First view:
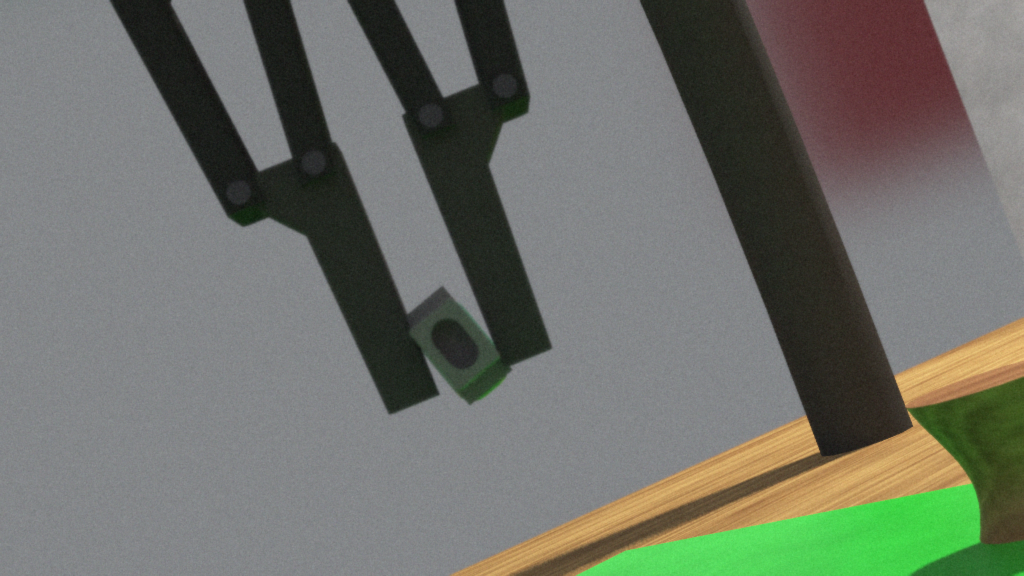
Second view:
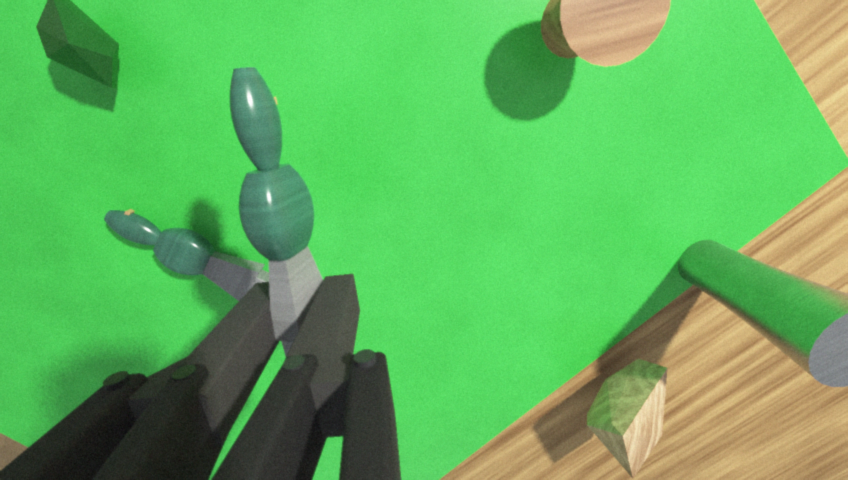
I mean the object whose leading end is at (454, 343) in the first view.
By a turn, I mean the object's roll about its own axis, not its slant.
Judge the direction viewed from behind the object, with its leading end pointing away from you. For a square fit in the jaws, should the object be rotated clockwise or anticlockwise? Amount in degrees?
Anticlockwise, 17.6°
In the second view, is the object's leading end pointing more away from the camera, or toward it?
Away
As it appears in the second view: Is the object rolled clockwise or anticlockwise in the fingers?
Clockwise
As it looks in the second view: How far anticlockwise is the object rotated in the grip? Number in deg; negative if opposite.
-17.6
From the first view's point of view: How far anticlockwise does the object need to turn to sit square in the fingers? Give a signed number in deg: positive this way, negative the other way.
-17.6
